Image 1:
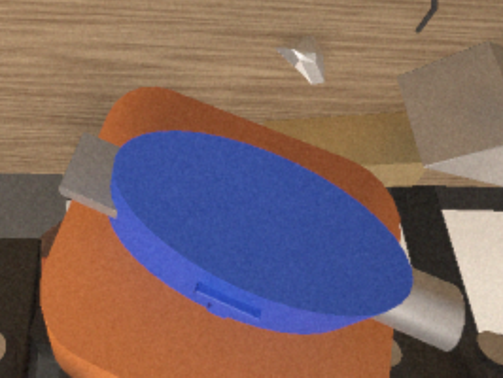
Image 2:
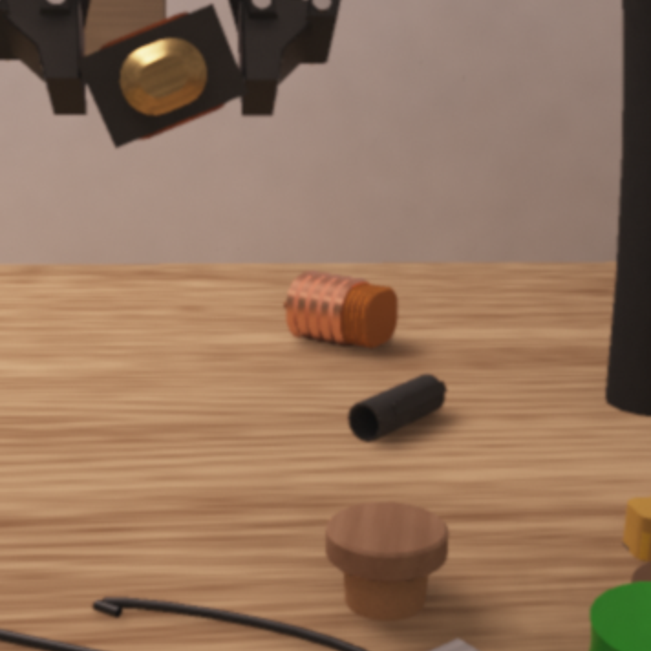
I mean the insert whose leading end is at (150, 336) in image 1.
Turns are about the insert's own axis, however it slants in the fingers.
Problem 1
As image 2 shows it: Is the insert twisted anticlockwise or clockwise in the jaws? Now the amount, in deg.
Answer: 22° anticlockwise
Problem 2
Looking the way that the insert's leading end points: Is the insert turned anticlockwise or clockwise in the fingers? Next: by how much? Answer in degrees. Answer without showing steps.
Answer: 22° clockwise
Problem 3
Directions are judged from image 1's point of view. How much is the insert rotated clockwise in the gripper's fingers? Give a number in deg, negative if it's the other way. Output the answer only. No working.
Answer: +22
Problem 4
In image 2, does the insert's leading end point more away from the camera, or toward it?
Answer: toward
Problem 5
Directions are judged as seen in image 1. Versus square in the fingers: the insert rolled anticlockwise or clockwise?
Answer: clockwise
